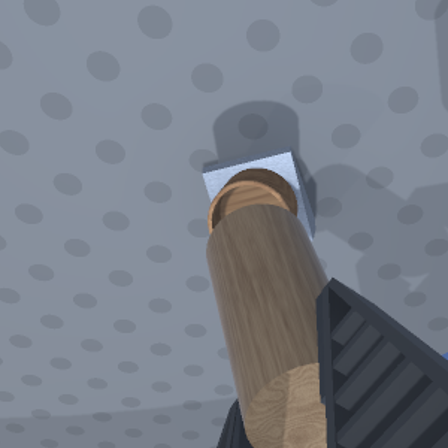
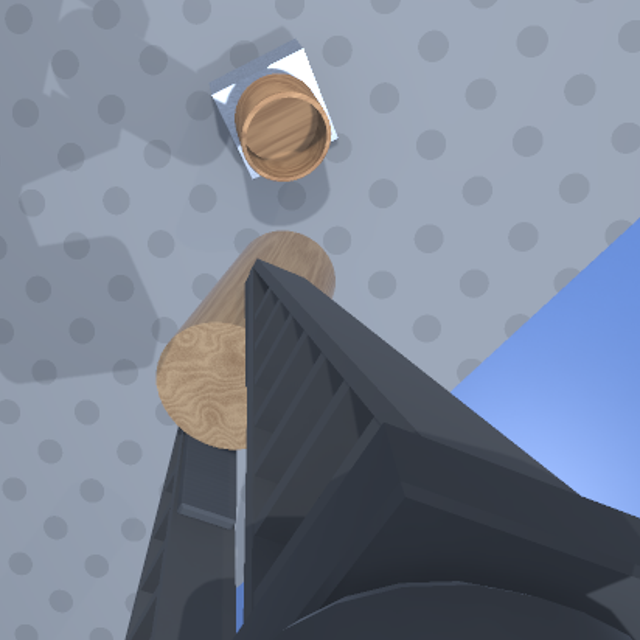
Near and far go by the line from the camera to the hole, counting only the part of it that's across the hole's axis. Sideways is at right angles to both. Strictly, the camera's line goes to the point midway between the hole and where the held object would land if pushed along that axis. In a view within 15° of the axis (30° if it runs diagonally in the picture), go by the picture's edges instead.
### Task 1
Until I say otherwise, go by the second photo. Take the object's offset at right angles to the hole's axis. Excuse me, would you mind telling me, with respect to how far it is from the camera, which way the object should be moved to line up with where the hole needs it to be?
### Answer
Nearer the camera

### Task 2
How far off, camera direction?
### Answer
8.6 mm too far from the camera.

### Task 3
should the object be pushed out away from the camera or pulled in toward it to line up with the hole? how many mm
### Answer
pulled in toward the camera, 8.6 mm

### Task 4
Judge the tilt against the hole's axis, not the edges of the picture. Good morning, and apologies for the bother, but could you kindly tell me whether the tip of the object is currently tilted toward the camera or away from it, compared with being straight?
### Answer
Away

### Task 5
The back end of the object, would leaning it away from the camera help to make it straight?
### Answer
Yes

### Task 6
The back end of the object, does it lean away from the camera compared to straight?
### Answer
No

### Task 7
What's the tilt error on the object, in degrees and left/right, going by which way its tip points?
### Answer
15° right

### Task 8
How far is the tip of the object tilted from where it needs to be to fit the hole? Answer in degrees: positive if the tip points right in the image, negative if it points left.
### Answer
+15°

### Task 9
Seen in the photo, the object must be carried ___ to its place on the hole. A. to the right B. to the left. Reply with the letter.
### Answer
A

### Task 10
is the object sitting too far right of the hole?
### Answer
no
